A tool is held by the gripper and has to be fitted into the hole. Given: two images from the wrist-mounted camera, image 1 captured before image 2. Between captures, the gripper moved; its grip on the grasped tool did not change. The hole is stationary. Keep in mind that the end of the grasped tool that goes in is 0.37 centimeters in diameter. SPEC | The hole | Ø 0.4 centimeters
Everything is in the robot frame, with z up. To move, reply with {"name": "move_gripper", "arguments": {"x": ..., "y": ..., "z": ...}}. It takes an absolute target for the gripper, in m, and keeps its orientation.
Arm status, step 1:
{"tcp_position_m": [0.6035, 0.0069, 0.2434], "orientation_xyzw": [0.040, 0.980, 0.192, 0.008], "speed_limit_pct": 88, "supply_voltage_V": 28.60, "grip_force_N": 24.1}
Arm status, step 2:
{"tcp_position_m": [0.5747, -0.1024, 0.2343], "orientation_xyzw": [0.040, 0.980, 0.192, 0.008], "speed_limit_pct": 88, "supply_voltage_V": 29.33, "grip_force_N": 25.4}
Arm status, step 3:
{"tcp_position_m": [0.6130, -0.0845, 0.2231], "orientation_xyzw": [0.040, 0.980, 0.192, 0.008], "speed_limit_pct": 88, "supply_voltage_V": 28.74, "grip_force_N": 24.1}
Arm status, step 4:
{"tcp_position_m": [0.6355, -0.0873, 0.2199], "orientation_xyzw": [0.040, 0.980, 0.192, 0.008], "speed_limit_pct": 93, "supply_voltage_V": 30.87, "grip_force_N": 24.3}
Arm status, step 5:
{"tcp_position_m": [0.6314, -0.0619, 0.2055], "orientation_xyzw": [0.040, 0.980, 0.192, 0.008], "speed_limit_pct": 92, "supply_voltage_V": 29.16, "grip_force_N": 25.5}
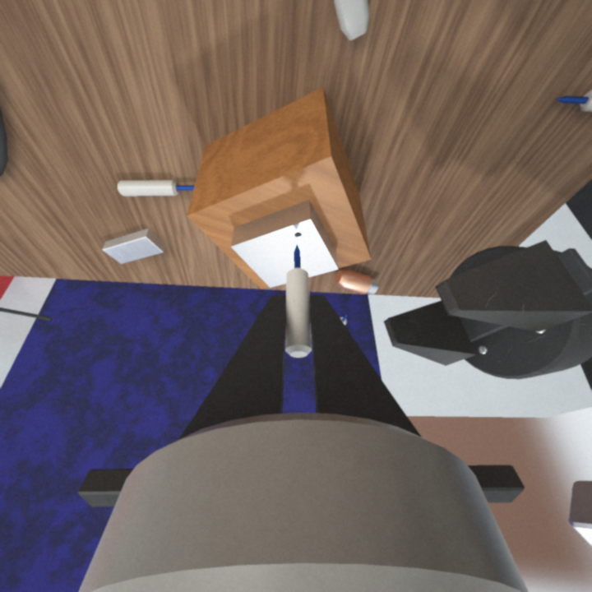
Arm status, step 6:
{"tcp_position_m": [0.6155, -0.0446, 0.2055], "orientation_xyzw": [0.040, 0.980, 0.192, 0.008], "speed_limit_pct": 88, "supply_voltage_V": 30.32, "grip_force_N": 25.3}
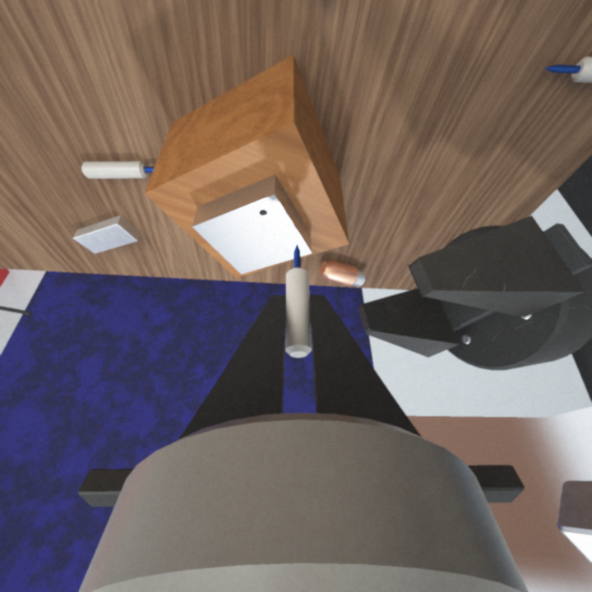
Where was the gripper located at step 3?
[0.6130, -0.0845, 0.2231]
